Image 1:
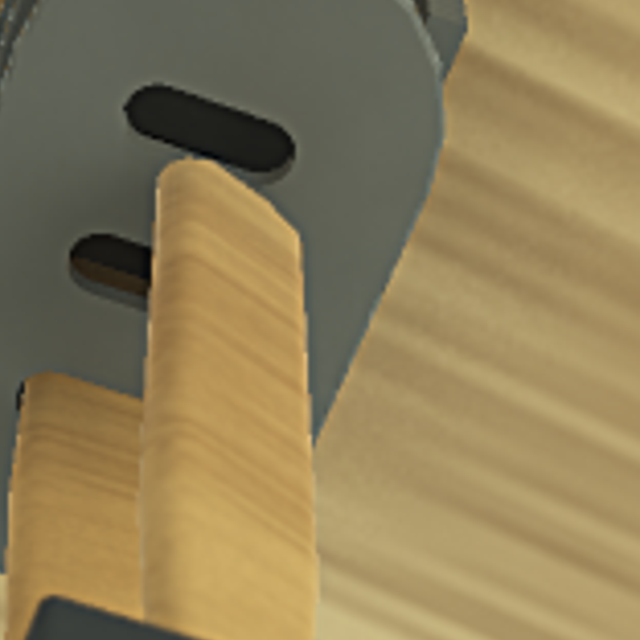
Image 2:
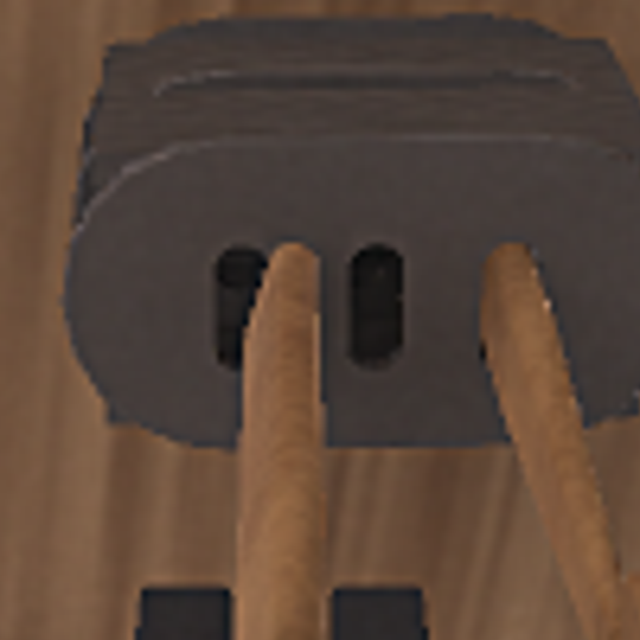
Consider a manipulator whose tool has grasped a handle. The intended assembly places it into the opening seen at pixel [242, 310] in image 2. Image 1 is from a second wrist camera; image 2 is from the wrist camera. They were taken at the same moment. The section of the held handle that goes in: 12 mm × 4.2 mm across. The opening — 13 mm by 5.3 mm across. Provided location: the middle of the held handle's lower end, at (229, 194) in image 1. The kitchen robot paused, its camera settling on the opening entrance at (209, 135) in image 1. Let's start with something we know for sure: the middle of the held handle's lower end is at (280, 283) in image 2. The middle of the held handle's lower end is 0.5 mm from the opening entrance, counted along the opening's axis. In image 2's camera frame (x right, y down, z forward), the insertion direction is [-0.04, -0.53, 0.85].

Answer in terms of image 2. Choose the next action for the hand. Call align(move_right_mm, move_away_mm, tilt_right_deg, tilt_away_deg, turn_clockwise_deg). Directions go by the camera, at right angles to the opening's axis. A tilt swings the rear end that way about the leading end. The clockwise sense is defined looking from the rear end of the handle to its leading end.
align(-3.8, 2.7, 2, 0, -18)
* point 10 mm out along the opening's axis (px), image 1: (207, 197)
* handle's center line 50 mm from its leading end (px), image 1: (228, 556)
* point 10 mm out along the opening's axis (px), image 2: (244, 357)
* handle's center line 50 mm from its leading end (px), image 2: (280, 568)
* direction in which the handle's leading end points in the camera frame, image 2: [0.00, -0.53, 0.84]
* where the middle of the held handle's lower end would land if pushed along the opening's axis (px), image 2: (280, 281)
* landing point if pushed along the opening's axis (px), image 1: (229, 190)
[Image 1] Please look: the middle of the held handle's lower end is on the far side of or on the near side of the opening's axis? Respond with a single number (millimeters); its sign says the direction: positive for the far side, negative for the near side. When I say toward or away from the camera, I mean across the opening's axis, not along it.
4
